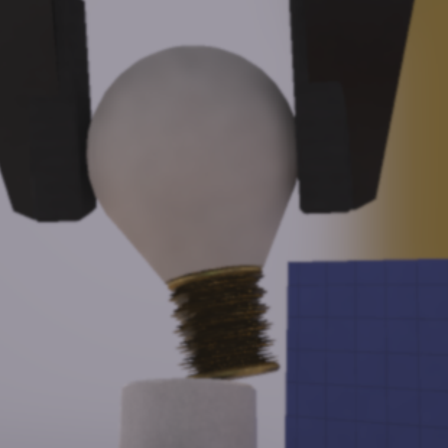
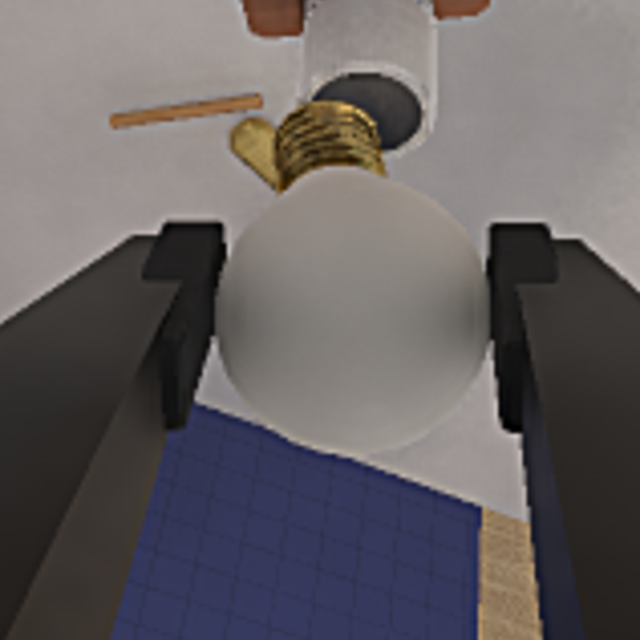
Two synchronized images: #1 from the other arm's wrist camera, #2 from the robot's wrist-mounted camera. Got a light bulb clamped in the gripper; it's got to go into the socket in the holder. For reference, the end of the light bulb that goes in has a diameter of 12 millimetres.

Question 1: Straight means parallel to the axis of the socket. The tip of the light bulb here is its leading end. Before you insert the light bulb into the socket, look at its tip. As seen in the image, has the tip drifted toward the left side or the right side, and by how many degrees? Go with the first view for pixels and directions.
The right side, 10 degrees
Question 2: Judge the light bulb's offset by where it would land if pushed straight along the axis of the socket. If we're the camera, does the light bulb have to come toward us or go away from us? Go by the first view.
toward us
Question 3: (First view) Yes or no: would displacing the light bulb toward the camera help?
Yes
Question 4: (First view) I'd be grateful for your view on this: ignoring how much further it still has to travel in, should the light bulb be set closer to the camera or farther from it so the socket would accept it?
closer
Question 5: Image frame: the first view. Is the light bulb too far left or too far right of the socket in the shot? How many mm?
Right, 4.9 mm
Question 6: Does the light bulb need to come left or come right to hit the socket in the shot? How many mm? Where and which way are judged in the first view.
Left, 4.9 mm
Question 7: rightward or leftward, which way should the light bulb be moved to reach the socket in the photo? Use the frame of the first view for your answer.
leftward
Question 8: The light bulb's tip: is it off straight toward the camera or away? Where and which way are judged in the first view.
Away, by 6°.
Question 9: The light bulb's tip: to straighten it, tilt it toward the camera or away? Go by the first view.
Toward, by 6°.
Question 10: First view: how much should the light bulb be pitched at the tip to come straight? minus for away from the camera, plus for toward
+6°
